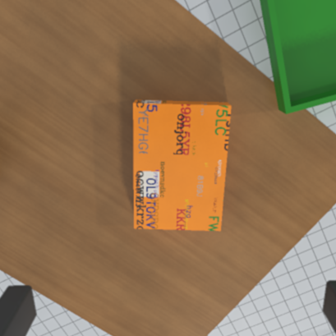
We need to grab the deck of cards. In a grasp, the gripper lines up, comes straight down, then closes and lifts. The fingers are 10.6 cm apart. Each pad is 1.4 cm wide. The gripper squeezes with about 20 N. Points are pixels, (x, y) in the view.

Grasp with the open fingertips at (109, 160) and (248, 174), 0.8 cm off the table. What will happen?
It's held firmly, and lifts cleanly.
